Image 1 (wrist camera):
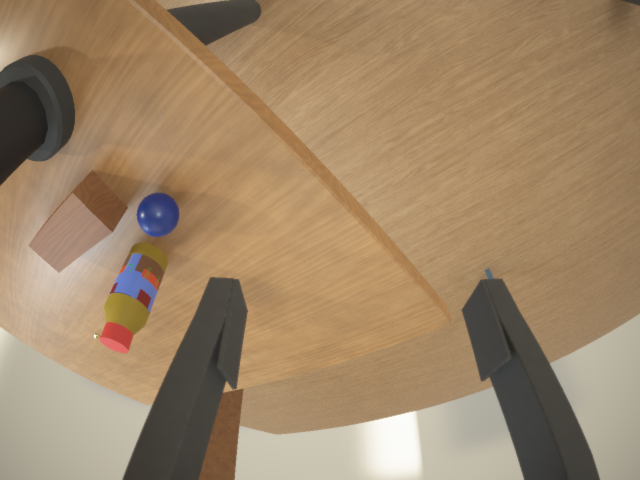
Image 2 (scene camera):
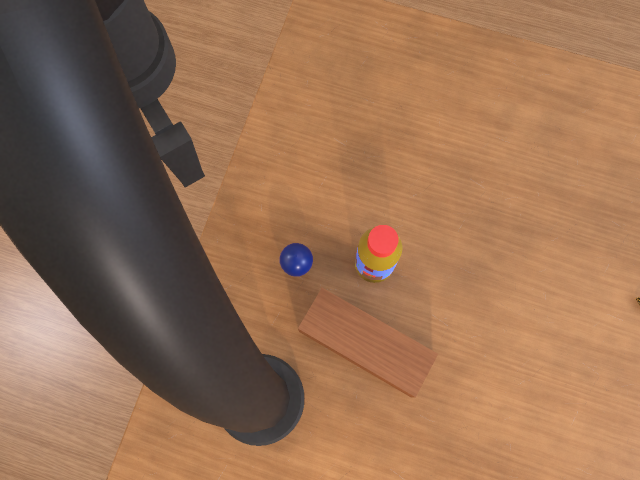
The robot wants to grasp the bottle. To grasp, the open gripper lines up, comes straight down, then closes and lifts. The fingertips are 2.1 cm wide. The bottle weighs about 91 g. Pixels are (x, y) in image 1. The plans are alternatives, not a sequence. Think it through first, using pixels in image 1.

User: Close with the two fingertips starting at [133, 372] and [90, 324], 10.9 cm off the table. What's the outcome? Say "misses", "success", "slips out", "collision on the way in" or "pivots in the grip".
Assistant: Way in: clear.
Between the pads: nothing. They close 0.6 cm short of it.
Answer: misses

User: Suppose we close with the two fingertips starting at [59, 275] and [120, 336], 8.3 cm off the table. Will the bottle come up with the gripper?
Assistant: Way in: clear.
The fingers overlap it by 2.0 cm from their tips.
They meet a corner or a slope.
That's too steep for friction to hold.
Answer: No

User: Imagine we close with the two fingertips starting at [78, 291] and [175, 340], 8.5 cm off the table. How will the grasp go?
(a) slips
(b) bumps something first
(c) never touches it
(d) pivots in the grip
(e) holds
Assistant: Way in: clear.
Between the pads: nothing. They close 0.3 cm to the side of it.
Answer: c

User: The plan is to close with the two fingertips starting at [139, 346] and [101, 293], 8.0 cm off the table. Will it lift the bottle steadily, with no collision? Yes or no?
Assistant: Way in: clear.
The fingers overlap it by 2.3 cm from their tips.
Width at the pads: 3.3 cm
Once gripped, the pads press on it about 30° from head-on.
Weight: about 91 g
Center of mass: [134, 292], 0.0 cm horizontally from the middle of where it's gripped
The pads can hold that.
Answer: Yes

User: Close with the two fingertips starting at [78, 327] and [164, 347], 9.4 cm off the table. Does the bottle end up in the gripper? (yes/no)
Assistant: Way in: clear.
The fingers overlap it by 0.9 cm from their tips.
Width at the pads: 2.7 cm
Once gripped, the pads press on it head-on.
Weight: about 91 g
Center of mass: [134, 292], 0.2 cm horizontally from the middle of where it's gripped
The pads can hold that.
Answer: yes

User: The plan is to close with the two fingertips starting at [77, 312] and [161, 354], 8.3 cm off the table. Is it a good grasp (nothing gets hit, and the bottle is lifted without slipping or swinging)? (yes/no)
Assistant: Way in: clear.
The fingers overlap it by 2.0 cm from their tips.
They meet a corner or a slope.
That's too steep for friction to hold.
Answer: no
